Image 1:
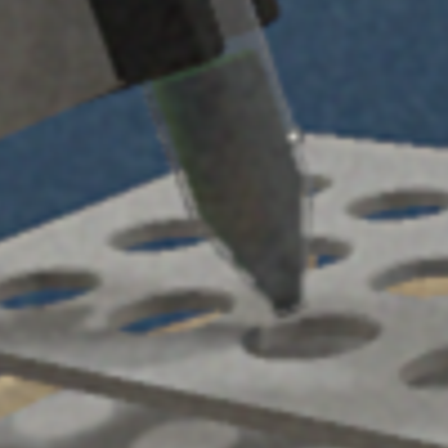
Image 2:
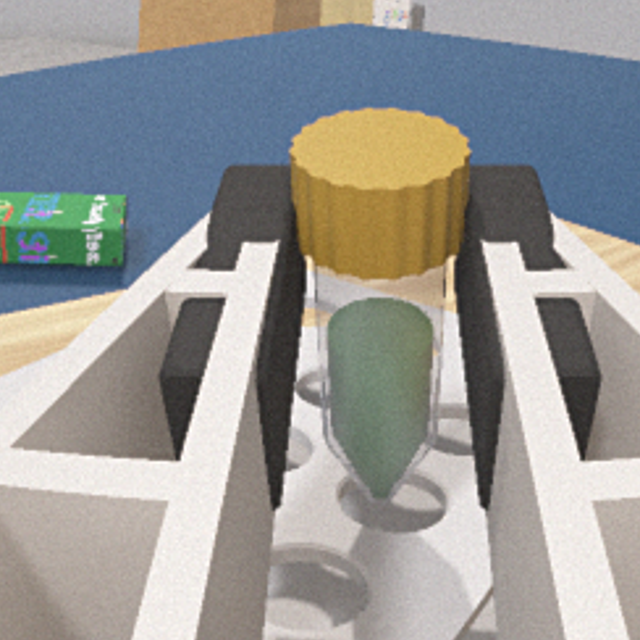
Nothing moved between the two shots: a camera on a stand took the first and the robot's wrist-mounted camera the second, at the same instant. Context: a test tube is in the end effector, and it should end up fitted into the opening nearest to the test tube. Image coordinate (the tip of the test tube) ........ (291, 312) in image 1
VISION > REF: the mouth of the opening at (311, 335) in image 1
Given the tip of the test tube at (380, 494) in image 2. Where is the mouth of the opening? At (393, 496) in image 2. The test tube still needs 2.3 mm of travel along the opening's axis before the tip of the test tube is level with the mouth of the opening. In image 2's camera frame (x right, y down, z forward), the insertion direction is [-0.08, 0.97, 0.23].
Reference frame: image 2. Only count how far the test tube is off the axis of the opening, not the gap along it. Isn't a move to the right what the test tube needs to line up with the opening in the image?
Yes
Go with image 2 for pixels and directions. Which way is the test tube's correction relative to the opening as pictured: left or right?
Right
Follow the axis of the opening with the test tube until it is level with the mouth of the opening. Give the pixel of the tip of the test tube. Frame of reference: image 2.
(378, 506)
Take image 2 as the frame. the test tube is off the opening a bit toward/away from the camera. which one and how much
toward, 3 mm
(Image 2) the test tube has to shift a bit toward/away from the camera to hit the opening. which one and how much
away, 3 mm
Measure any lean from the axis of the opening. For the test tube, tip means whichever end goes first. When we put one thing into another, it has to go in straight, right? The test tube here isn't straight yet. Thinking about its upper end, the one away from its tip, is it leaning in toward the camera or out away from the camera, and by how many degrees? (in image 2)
In toward the camera, 14 degrees.
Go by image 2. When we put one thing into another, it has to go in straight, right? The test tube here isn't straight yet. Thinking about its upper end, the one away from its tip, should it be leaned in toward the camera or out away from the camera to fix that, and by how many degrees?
Out away from the camera, 14 degrees.
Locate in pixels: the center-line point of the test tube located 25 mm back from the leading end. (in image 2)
(380, 366)
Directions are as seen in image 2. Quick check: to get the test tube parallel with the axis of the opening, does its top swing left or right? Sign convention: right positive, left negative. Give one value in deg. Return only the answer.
4
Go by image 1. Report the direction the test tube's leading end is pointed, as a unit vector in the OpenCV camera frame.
[0.30, 0.91, 0.28]
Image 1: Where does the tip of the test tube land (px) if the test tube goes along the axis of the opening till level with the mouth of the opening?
(293, 329)
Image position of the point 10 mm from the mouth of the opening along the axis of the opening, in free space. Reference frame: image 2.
(400, 441)
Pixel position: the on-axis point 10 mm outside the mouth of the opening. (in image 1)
(300, 256)
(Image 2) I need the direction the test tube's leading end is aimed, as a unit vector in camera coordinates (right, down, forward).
[0.00, 0.89, 0.45]
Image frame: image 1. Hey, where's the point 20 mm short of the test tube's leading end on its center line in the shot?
(235, 155)
